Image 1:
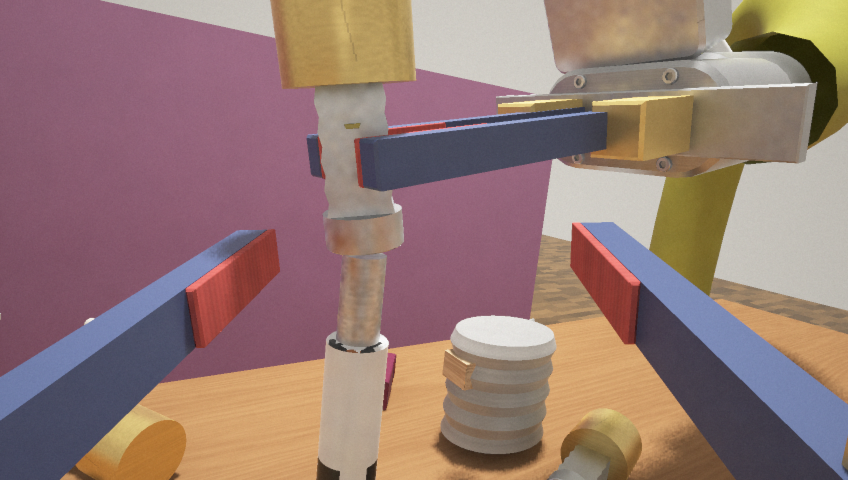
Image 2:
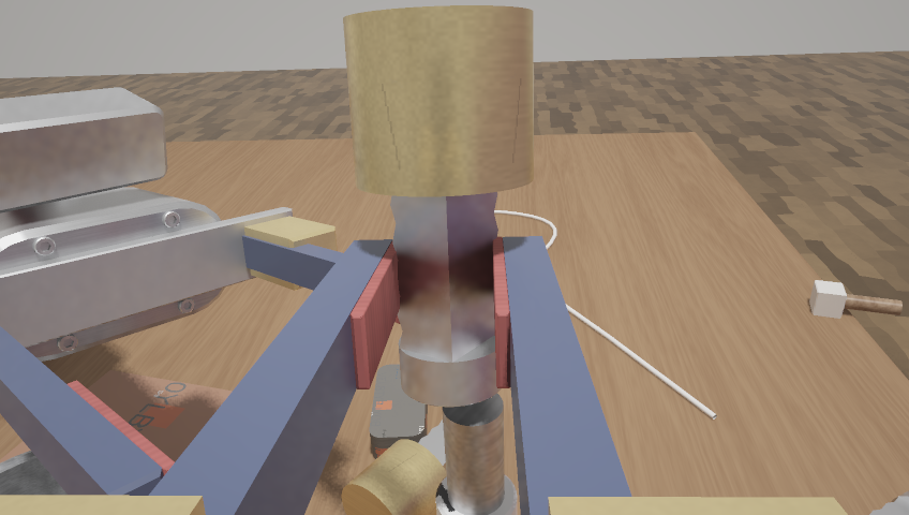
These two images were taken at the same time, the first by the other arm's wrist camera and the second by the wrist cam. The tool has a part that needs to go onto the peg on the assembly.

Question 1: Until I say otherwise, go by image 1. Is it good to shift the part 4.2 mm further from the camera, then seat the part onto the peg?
No. Tilt the part's rear end 10 degrees to the right and 6 degrees further from the camera, pivoting on its bottom. Then make that move, and slide it straight on.
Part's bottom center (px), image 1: (365, 243)
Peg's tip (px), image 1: (364, 254)
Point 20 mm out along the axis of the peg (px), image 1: (371, 176)
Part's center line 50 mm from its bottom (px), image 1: (344, 24)
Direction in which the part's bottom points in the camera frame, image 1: [0.06, 0.96, 0.28]
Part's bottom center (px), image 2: (452, 382)
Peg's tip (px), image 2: (472, 404)
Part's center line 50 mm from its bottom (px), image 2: (441, 104)
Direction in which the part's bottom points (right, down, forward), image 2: [0.04, 0.96, 0.27]
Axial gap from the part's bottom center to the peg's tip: 3.6 mm
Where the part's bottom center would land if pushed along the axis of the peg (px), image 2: (453, 397)
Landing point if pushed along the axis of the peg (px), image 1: (364, 257)
